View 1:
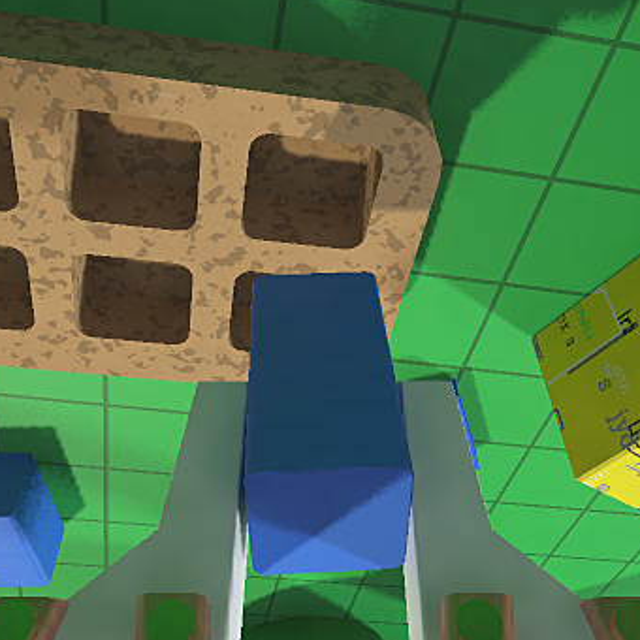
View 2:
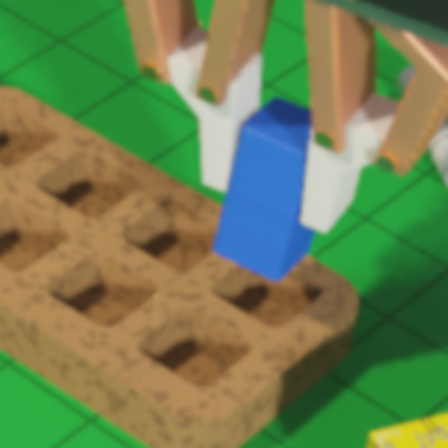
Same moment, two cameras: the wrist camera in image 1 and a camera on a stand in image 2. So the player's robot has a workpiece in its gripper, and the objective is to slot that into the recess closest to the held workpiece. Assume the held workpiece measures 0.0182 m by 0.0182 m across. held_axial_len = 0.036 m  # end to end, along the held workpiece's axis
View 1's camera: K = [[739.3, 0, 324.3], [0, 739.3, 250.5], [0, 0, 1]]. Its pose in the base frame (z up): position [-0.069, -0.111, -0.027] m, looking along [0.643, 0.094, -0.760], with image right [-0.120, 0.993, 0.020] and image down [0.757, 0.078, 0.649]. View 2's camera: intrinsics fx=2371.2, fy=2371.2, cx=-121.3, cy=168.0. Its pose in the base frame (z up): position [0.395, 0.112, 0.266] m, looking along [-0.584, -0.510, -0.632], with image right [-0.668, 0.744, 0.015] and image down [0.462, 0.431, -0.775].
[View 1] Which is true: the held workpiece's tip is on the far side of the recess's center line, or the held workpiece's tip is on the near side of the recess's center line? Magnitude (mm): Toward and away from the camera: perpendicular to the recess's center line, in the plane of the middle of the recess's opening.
far side, 9.3 mm
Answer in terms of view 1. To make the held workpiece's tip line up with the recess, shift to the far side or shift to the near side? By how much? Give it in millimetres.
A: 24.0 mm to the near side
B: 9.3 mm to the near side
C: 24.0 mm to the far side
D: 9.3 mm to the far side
B
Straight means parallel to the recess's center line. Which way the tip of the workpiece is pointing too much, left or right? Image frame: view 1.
It points too much to the left.
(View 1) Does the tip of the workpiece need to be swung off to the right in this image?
Yes.
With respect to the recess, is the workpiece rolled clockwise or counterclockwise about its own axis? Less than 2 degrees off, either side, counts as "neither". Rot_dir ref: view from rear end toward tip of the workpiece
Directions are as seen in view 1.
counterclockwise
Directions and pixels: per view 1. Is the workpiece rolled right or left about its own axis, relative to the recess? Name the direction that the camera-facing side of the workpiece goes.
left
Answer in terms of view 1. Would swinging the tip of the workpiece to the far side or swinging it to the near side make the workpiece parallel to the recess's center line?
near side
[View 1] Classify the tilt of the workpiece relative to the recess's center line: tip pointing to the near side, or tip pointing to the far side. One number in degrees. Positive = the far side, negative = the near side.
6.9
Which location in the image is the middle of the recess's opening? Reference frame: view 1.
(310, 195)
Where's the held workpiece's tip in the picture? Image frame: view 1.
(315, 320)
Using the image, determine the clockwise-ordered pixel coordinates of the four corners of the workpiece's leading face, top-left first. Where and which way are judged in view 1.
(251, 274), (376, 269), (372, 363), (258, 367)
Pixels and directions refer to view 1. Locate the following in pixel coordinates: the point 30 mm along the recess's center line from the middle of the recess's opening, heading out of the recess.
(311, 327)
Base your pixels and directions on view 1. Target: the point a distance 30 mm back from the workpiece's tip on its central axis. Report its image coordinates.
(326, 480)
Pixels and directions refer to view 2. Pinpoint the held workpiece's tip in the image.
(260, 250)
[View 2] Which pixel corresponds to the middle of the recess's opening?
(267, 289)
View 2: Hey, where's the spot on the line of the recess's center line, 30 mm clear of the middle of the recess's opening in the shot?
(282, 196)
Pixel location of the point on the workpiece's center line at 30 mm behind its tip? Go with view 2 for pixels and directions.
(287, 147)
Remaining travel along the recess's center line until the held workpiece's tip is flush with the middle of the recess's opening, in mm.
19.7 mm
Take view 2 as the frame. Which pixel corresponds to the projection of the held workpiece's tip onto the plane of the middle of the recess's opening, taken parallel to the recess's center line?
(251, 311)
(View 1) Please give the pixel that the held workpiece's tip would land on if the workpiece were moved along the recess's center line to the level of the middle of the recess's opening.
(314, 238)
